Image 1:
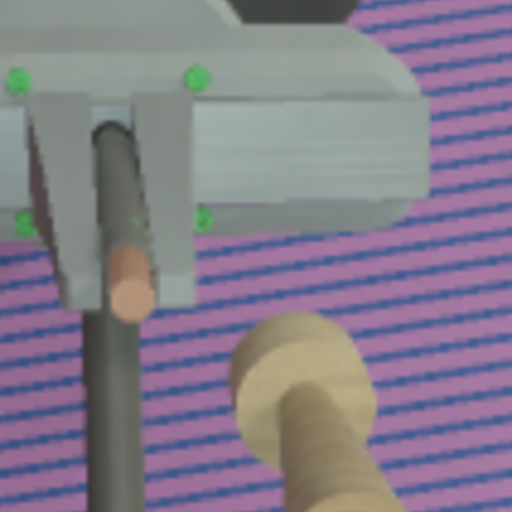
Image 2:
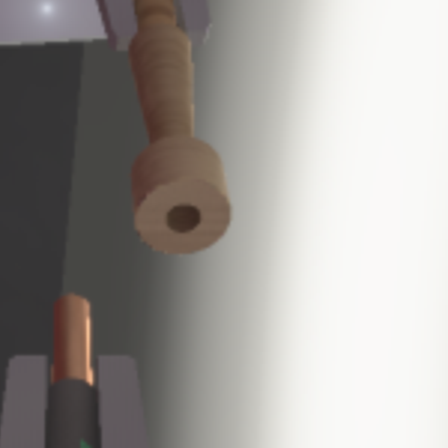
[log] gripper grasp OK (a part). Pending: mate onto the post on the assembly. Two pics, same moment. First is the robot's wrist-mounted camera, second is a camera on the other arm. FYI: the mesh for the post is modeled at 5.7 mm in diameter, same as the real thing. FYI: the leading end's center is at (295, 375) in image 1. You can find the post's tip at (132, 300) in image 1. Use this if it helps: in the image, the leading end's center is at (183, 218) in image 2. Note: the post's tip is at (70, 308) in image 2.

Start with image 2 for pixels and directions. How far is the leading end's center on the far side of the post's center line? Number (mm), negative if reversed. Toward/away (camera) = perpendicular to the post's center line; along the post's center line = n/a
-4.3
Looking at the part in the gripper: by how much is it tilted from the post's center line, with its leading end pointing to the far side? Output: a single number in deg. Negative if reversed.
2
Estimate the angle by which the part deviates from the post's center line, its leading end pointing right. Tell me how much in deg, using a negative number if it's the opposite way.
0
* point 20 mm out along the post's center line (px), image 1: (138, 340)
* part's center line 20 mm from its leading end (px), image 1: (313, 430)
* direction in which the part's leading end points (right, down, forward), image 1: [-0.12, -0.35, 0.93]
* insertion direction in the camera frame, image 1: [-0.13, -0.32, 0.94]
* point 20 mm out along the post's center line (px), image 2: (70, 234)
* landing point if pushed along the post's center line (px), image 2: (191, 278)
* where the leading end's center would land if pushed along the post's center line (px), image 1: (281, 341)
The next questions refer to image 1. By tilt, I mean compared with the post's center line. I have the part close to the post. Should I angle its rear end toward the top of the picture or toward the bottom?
Top
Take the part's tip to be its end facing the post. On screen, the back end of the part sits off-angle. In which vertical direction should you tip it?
Up
